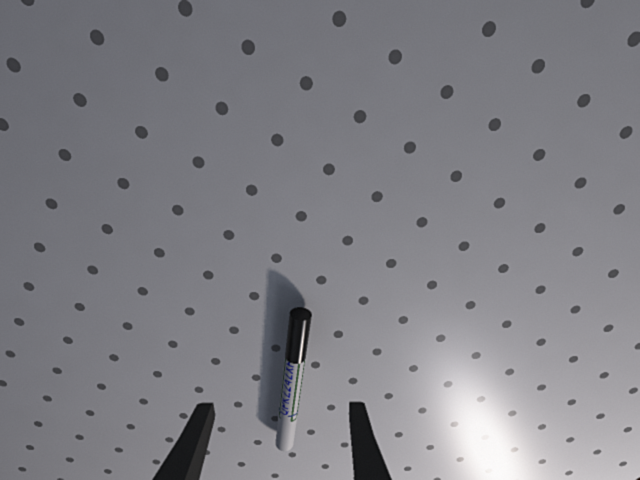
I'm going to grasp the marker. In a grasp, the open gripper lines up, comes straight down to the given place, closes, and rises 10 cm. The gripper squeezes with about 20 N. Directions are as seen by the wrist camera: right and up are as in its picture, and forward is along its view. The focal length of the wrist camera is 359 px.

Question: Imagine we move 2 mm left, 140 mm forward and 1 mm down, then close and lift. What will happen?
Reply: It's held firmly, and lifts cleanly.

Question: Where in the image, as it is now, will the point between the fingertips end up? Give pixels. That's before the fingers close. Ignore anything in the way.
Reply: (300, 318)

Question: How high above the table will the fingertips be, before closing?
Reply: 8 mm

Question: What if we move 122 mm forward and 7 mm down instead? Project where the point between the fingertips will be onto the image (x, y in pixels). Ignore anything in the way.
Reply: (301, 333)

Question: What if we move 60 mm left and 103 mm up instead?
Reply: (103, 100)
